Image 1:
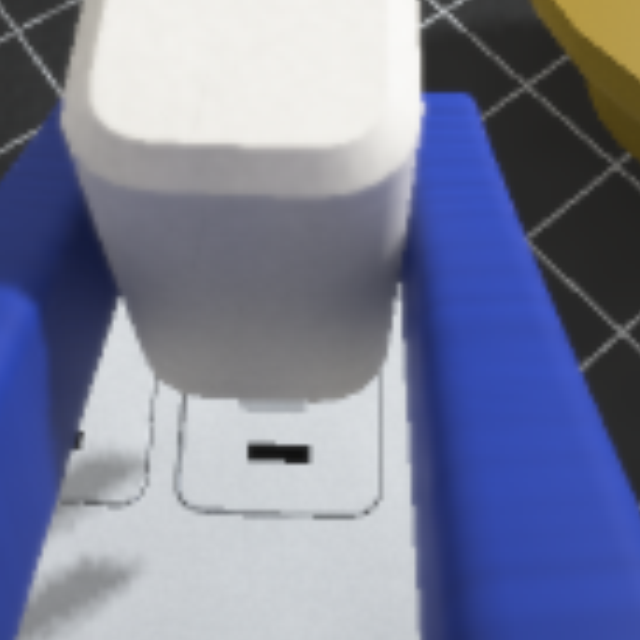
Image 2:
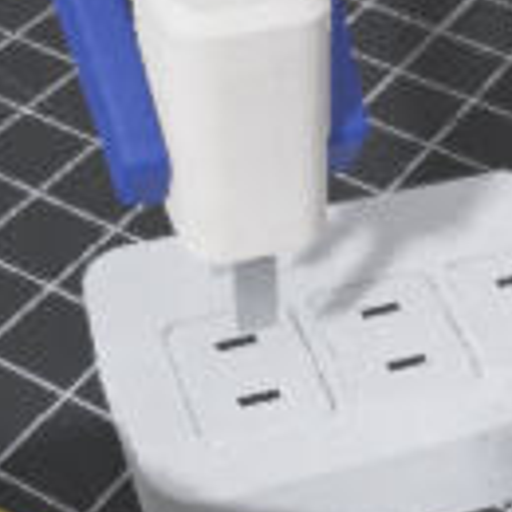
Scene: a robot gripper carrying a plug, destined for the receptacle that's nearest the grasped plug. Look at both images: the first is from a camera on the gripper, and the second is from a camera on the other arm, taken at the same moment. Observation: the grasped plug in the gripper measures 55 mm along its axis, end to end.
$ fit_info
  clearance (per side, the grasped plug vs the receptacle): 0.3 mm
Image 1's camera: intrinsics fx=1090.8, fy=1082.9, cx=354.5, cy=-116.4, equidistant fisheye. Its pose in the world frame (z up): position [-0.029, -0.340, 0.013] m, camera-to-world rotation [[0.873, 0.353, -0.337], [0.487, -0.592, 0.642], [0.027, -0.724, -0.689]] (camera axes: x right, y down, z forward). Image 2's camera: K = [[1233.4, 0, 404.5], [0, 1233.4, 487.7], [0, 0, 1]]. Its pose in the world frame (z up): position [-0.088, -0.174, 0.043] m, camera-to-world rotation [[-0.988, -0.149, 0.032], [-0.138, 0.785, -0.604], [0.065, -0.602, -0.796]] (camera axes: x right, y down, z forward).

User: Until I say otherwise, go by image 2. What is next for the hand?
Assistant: It's lined up and straight, so push it straight in.

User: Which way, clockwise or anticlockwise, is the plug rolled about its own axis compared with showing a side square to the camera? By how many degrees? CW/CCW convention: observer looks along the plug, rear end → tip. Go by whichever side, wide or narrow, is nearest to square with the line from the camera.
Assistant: 14° anticlockwise
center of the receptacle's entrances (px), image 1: x=280, y=401
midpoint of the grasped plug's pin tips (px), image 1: x=276, y=348
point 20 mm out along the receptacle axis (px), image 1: x=274, y=335
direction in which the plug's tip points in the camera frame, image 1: [-0.03, 0.72, 0.69]
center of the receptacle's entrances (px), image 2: x=247, y=370
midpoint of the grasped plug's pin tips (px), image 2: x=244, y=299
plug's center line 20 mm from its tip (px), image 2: x=238, y=195
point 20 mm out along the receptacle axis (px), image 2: x=242, y=279
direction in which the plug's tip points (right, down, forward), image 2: [-0.07, 0.60, 0.80]
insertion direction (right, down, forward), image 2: [-0.07, 0.60, 0.80]
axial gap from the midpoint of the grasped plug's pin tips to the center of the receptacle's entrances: 16.0 mm
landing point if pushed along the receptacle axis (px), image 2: x=248, y=371
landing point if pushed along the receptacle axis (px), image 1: x=281, y=399
